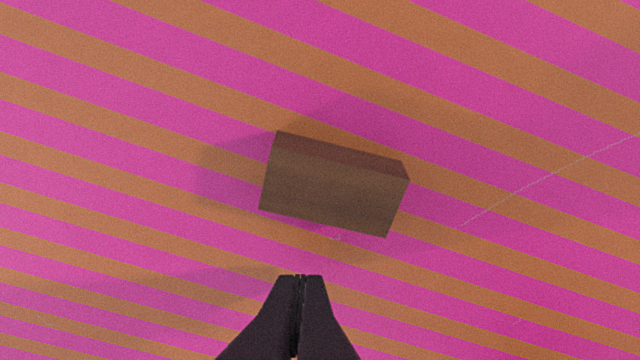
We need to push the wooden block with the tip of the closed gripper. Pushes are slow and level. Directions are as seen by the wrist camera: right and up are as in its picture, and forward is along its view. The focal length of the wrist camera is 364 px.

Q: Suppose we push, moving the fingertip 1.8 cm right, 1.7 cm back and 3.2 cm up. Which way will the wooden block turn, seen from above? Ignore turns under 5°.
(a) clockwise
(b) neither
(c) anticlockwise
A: c
